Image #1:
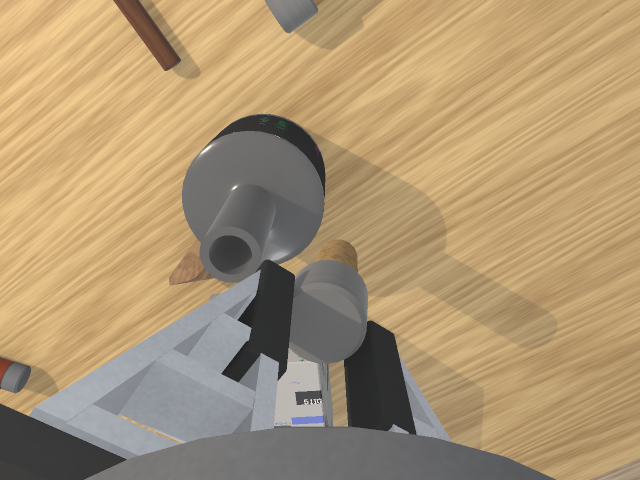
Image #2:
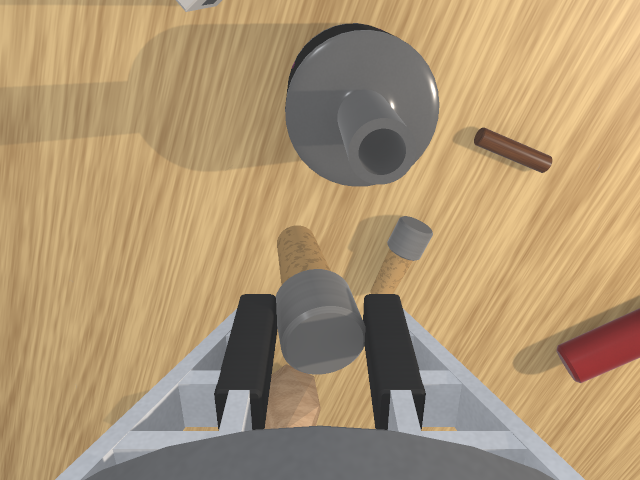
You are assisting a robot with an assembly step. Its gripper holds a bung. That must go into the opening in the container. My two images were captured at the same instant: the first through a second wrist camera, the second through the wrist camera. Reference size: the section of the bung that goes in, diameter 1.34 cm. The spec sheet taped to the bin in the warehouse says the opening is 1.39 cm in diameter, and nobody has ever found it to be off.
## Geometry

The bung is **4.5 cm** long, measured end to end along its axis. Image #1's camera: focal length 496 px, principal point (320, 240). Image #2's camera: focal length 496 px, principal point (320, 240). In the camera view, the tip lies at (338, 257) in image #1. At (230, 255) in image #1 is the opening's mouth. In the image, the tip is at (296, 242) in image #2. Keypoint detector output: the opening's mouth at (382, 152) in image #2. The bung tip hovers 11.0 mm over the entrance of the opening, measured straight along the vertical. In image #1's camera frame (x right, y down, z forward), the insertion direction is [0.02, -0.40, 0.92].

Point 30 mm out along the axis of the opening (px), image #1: (209, 303)
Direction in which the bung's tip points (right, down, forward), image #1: [0.11, -0.29, 0.95]
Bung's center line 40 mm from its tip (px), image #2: (321, 329)
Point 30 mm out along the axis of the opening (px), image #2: (401, 189)
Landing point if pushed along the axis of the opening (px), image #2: (296, 226)
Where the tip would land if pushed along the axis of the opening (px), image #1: (337, 242)

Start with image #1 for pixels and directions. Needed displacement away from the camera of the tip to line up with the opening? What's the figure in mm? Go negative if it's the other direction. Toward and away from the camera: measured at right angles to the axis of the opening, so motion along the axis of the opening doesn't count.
12

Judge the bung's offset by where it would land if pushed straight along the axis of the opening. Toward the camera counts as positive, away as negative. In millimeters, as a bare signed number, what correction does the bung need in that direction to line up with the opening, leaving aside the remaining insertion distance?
-12

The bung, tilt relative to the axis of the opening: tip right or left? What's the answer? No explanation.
Right

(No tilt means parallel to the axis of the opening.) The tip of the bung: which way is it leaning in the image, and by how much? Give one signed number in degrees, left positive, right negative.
-7°

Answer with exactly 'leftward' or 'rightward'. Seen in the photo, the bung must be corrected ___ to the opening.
leftward

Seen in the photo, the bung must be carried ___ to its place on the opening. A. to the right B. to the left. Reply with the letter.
B

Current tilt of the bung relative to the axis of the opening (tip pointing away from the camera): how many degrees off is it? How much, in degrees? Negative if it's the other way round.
5

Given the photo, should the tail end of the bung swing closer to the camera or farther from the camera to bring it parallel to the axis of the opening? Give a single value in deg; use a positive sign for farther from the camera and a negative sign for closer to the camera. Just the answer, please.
5
